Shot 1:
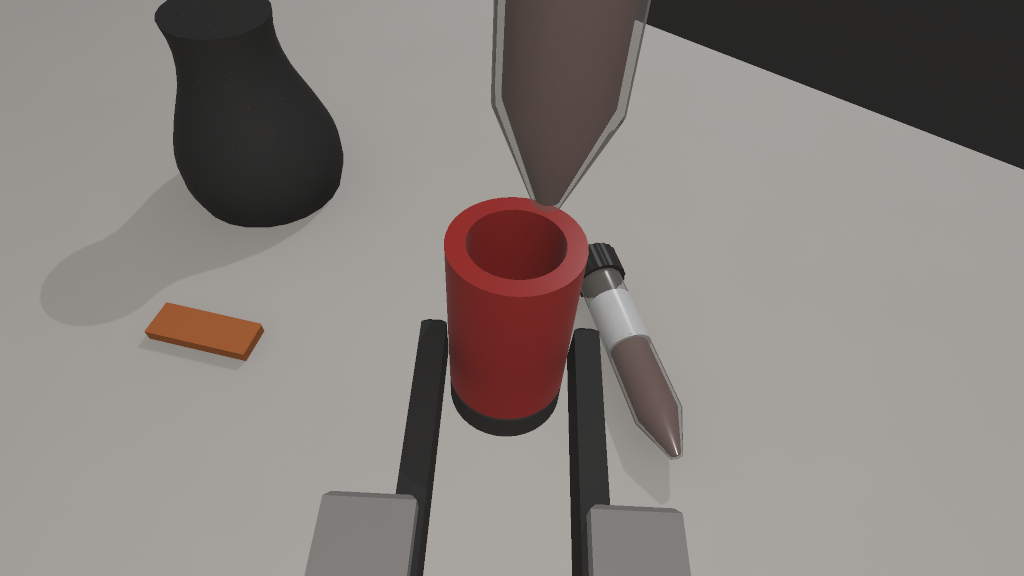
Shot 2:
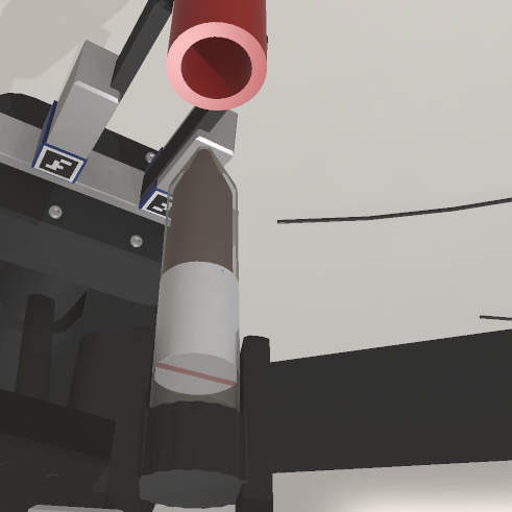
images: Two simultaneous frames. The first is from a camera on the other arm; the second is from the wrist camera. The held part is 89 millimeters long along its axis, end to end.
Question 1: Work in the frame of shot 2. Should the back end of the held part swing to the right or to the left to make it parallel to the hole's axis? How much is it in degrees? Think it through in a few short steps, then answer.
Tip at x=204, y=152
50 mm back along its center line: x=198, y=308
If it were straight, that would be at x=193, y=313
The difference has a component of 4.6 px to the right
At about 4.64 px/mm, that's 4.6 / 4.64 = 1.0 mm
Its back end leans asin(1.0 / 50) = 1° that way, so its tip points to the left
Final answer: Left, 1°
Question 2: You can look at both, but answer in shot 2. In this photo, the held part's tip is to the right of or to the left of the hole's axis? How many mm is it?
Left, 1.8 mm
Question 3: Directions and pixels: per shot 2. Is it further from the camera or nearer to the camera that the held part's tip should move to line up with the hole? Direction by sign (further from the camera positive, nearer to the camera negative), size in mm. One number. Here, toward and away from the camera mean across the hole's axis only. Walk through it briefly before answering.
Shot 2: tip at x=204, y=152, hole at x=216, y=69
Shot 1: tip at x=546, y=202, hole at x=516, y=242
Let g be the gap along the axis, d the offset away from shot 2's camera, and s the offset to the right in shot 2
s ≈ -1.8 mm
In shot 2 it looks 20.4 mm out along the axis: 0.58 g + 0.81 d + 0.01 s = 20.4
In shot 1 it looks 6.1 mm out along the axis: 0.73 g - 0.6 d + 0.32 s = 6.1
Solving: g = 18.8 mm, d = 11.7 mm
Final answer: -11.7
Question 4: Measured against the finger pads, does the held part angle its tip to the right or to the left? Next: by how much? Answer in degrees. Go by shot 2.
Left, 1°
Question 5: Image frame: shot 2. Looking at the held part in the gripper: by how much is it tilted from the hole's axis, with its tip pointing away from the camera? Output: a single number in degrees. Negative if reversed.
2
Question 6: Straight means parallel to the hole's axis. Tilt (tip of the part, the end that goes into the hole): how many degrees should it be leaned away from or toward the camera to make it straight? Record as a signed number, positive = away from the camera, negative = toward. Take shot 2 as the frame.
-2°
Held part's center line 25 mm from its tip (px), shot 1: x=568, y=27
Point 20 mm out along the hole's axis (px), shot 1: x=524, y=150
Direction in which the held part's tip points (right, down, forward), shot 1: [-0.05, 0.71, 0.71]
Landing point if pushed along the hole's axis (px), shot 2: x=207, y=105
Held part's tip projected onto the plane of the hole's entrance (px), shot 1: x=536, y=289
